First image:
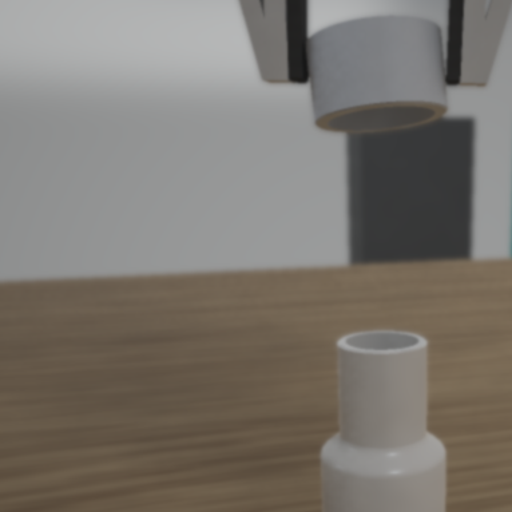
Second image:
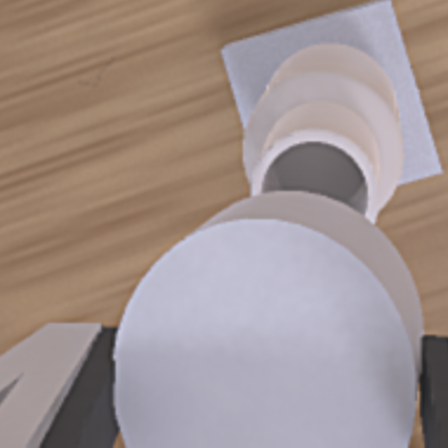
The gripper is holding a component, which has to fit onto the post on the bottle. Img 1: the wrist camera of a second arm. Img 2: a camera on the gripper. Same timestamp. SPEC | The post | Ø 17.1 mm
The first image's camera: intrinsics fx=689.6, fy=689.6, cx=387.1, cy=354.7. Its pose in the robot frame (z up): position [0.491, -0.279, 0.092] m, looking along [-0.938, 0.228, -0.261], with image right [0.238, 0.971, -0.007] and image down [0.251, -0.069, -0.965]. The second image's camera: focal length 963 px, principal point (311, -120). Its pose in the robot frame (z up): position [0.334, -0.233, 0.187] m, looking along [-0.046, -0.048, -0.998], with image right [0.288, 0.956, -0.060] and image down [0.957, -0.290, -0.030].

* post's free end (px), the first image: (382, 340)
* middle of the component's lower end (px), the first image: (381, 119)
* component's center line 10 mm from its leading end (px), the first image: (375, 59)
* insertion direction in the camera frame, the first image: [0.01, 0.97, 0.26]
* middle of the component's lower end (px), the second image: (291, 326)
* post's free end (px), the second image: (314, 195)
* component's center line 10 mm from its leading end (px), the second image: (269, 365)
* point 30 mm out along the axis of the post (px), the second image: (297, 285)
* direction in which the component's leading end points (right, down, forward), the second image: [0.16, 0.15, 0.98]
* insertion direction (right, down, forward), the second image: [0.06, 0.03, 1.00]
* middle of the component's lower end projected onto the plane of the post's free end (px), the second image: (316, 194)
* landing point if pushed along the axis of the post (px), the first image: (383, 340)

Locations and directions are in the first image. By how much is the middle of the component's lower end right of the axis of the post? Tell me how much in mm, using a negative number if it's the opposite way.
0.2

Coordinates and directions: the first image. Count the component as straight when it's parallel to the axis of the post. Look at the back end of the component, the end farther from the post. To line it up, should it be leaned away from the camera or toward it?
Toward it

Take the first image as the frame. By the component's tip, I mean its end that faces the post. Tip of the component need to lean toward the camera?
No
